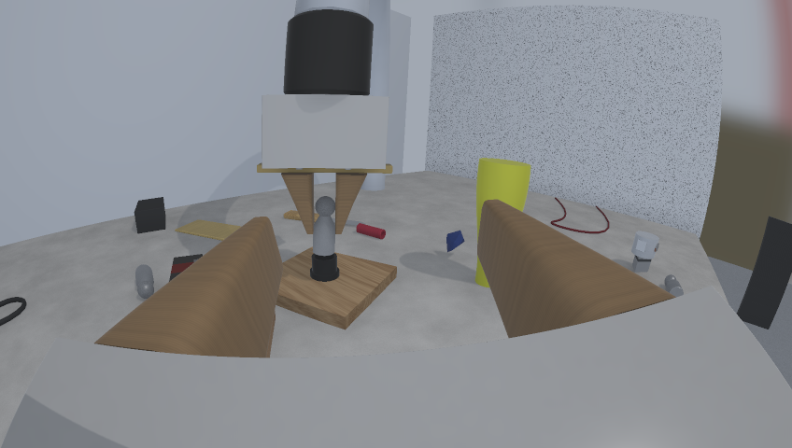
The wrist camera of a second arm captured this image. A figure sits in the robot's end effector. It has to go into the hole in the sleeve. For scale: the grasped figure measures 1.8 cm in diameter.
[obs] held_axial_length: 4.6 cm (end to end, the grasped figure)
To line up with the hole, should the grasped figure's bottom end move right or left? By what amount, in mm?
0 mm

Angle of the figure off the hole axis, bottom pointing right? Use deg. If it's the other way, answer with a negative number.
-2.8

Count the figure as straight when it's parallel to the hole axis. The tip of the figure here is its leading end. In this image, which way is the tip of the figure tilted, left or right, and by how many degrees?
Left, 2.8 degrees

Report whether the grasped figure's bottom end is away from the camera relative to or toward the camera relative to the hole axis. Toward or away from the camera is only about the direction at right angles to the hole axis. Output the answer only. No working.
Toward

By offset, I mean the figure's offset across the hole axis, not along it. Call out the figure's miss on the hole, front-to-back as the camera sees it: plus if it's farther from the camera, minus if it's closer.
-13 mm

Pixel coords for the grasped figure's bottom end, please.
(323, 251)

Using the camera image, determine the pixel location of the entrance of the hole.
(324, 255)

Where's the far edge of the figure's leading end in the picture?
(323, 247)

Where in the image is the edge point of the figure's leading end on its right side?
(334, 252)

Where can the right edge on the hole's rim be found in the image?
(334, 255)

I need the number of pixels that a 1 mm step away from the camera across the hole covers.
0.5

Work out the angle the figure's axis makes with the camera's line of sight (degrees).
67.5 degrees

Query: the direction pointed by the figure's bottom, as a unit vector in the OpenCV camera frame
[-0.10, 0.95, 0.29]

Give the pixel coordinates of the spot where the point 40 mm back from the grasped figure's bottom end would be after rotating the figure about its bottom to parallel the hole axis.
(323, 203)

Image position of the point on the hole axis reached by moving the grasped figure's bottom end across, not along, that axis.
(324, 245)

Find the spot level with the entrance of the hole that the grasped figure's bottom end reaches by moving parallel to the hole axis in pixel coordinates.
(323, 262)
